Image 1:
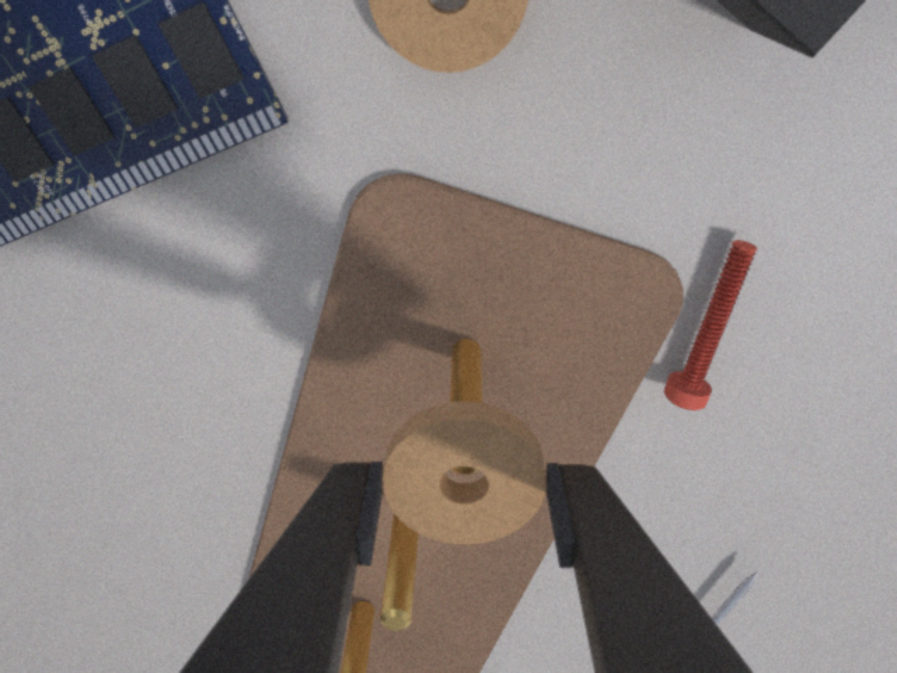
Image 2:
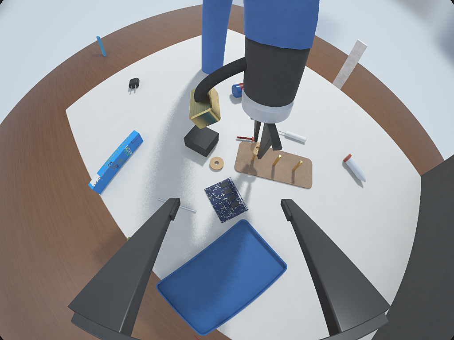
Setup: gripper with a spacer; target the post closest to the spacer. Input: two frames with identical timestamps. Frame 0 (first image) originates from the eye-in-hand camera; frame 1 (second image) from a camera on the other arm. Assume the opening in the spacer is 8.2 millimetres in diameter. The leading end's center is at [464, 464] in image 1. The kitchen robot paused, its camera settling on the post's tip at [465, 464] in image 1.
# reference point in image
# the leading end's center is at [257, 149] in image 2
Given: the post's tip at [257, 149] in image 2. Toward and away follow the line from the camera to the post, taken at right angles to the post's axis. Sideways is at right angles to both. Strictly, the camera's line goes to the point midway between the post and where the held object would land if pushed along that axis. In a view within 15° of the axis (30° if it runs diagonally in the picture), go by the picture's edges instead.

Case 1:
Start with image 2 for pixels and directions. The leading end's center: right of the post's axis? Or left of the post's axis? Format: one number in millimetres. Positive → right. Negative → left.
0.1
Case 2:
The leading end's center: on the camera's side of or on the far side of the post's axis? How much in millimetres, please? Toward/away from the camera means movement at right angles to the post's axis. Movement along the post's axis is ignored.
camera's side, 0.1 mm
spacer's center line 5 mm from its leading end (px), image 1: [464, 484]
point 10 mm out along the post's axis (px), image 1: [464, 505]
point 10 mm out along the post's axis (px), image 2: [258, 146]
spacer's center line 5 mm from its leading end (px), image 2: [257, 148]
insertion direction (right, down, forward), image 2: [-0.08, 0.42, 0.90]
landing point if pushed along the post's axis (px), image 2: [257, 149]
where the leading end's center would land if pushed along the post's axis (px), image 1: [464, 464]
